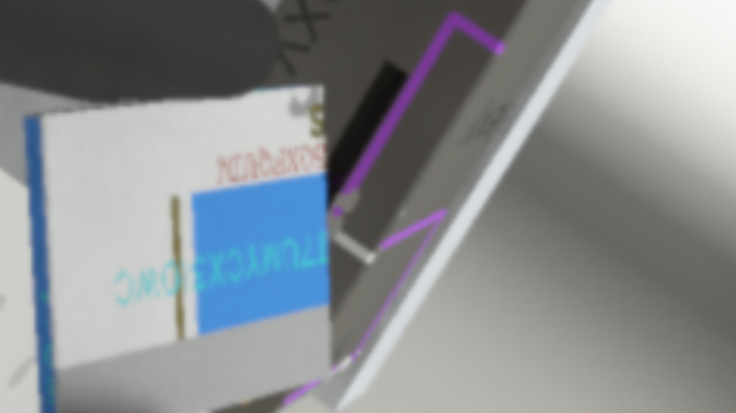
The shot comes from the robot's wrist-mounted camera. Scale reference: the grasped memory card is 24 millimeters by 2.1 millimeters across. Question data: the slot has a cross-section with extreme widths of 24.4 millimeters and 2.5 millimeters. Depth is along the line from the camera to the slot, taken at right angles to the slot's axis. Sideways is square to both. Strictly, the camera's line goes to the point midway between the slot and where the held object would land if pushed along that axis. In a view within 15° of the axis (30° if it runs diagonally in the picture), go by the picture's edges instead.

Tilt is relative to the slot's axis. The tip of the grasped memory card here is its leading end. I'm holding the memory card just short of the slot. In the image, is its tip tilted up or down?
Down

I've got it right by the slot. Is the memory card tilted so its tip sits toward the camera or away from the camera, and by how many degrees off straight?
Tip toward the camera, 14.2°

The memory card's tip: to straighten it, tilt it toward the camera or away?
Away, by 14.2°.

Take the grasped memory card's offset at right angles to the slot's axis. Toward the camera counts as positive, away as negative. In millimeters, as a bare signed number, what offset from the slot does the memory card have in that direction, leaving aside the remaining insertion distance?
1.2

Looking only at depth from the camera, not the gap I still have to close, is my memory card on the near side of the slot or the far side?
It's on the near side.

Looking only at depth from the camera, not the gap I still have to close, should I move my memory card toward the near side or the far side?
Toward the far side.

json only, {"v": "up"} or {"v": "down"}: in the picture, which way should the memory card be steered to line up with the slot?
{"v": "up"}

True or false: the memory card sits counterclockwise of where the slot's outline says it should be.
True.
